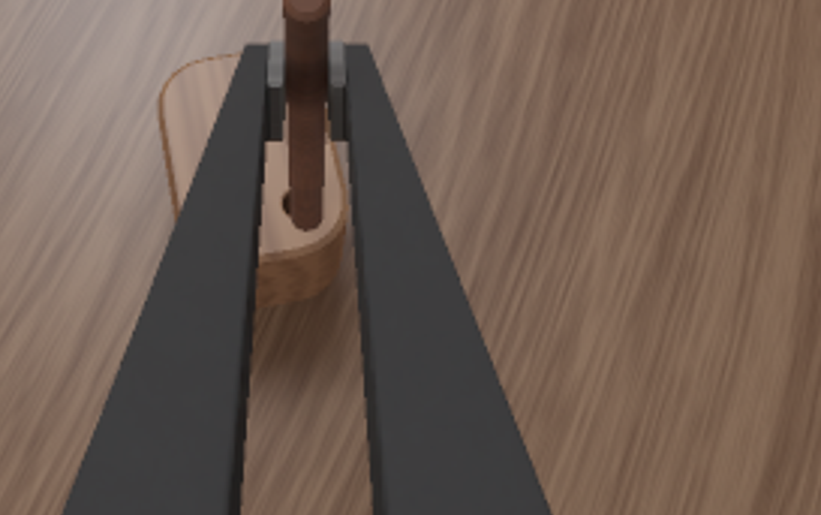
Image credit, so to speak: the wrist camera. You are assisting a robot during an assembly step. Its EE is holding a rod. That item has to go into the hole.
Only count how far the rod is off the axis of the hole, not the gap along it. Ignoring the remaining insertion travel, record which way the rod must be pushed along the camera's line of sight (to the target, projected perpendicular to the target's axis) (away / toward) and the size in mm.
Away, 5.4 mm
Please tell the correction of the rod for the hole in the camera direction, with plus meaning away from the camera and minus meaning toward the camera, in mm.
+5.4 mm
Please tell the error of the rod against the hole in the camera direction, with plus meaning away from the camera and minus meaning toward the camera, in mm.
-5.4 mm
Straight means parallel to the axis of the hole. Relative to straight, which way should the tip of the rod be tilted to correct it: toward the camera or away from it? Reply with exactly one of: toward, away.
toward
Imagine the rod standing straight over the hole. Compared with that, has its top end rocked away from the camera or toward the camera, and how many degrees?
Toward the camera, 4 degrees.
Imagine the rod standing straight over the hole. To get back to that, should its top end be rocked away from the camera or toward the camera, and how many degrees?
Away from the camera, 4 degrees.
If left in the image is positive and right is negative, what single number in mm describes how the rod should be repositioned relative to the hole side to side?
+1.4 mm
